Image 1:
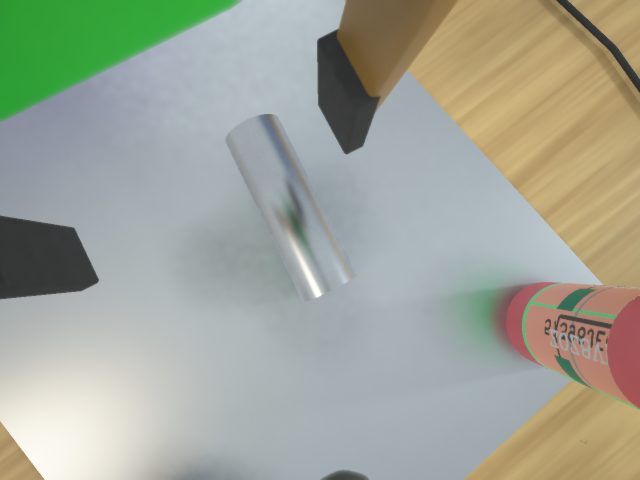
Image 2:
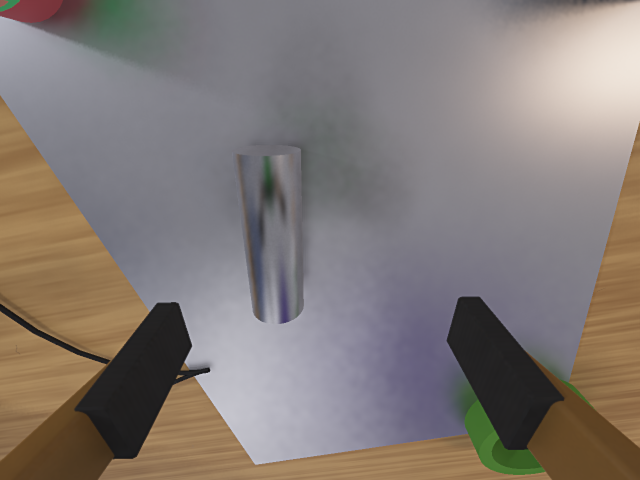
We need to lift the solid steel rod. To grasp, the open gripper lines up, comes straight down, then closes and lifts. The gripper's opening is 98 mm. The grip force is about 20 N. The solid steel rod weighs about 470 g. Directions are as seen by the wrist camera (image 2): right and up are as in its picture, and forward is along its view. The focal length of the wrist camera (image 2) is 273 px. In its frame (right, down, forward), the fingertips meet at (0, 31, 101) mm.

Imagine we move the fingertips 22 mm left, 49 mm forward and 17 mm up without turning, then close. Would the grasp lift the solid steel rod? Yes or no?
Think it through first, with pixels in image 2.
Open fingertips: (190, 266) and (368, 262)
Their height above the table: 12 mm
Way in: clear.
The fingers overlap it by 17 mm from their tips.
Width at the pads: 29 mm
Once gripped, the pads press on it head-on.
Weight: about 470 g
Center of mass: (273, 238), 17 mm horizontally from the middle of where it's gripped
The pads can hold that.
Answer: Yes
